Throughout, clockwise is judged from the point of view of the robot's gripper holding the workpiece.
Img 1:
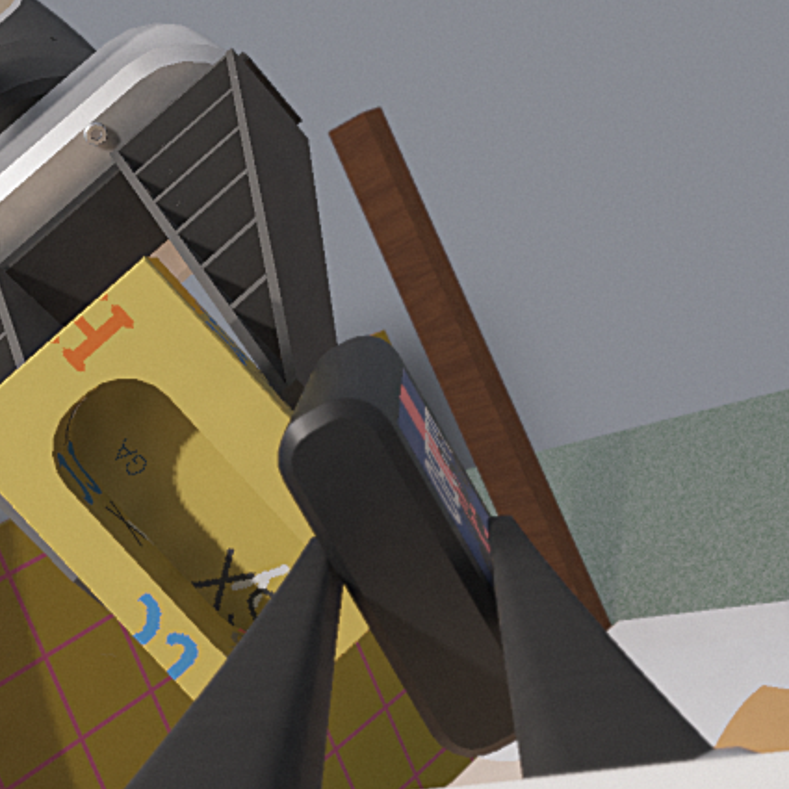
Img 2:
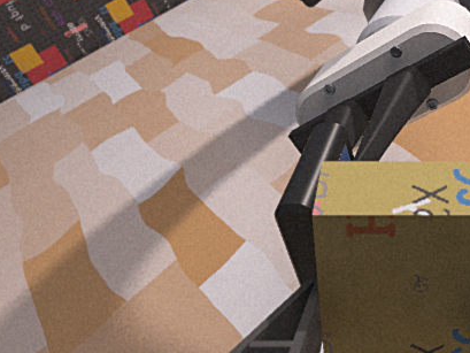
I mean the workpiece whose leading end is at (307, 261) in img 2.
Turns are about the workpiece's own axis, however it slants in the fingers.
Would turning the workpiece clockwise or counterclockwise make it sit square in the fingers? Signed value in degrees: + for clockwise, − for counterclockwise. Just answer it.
23
